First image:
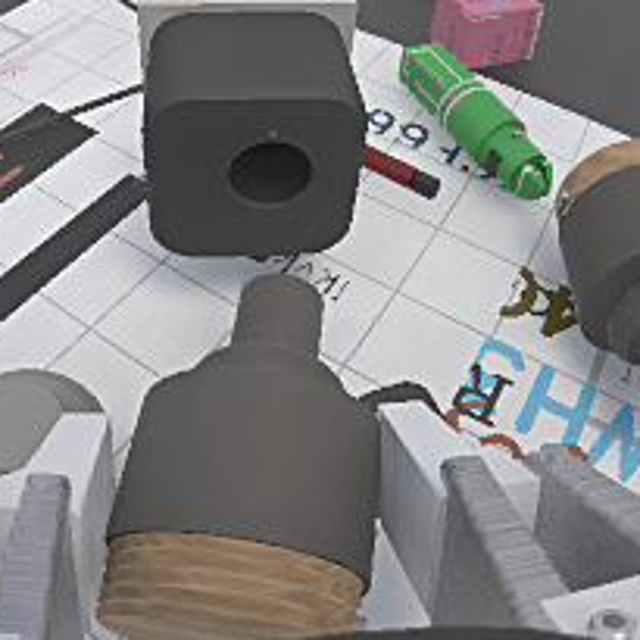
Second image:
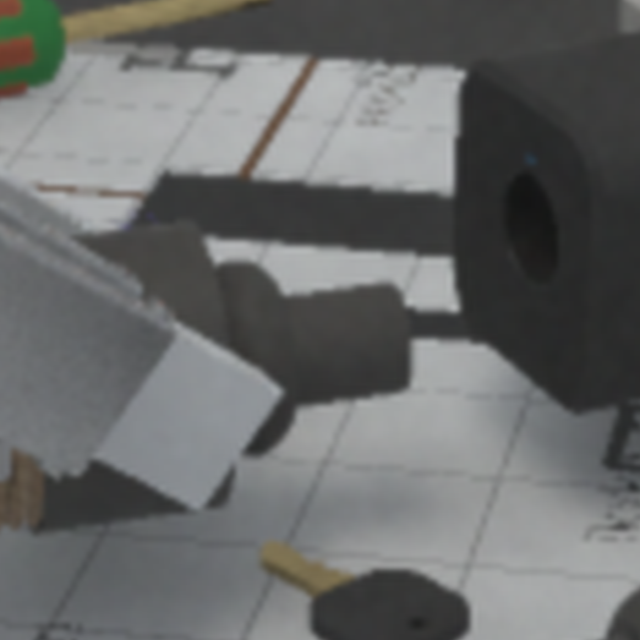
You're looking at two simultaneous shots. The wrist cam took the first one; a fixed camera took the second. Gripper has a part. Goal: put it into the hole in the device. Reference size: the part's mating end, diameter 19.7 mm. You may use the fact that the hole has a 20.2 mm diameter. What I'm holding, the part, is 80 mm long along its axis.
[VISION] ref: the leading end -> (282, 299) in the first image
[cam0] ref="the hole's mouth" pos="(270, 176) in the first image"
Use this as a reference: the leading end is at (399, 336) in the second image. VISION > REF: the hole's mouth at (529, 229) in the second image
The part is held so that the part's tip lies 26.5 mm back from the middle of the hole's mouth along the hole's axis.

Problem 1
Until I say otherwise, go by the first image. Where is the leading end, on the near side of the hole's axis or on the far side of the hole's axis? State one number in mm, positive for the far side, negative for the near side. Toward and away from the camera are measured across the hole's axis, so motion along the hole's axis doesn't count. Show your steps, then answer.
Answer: The first image: leading end at (282, 299), hole at (270, 176)
The second image: leading end at (399, 336), hole at (529, 229)
Let g be the gap along the axis, d the offset away from the first image's camera, and s the offset to the right in the first image
s ≈ -0.5 mm
In the first image it looks 28.7 mm out along the axis: 0.67 g + 0.74 d = 28.7
In the second image it looks 13.8 mm across the axis (down is positive): 0.94 d + 0.33 s = 13.8
Solving: g = 26.4 mm, d = 14.9 mm
So: 14.9
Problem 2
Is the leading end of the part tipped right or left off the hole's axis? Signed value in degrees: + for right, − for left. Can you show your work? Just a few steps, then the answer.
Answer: Leading end at (282, 299)
50 mm back along its center line: (248, 499)
If it were straight, that would be at (302, 499)
The difference has a component of 53.5 px left
At about 5.25 px/mm, that's 53.5 / 5.25 = 10.2 mm
Its back end leans asin(10.2 / 50) = 12° that way, so its leading end points right
So: 12
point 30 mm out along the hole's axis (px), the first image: (281, 269)
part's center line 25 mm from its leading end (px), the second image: (258, 355)
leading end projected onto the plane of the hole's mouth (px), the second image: (531, 307)
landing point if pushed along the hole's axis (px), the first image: (273, 218)
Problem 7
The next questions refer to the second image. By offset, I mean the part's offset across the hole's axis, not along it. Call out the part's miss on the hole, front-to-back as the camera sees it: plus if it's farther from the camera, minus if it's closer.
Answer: +5.5 mm
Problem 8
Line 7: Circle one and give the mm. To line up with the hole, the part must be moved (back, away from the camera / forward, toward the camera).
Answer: Forward, toward the camera, 5.5 mm
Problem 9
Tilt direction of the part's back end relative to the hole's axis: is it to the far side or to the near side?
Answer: far side
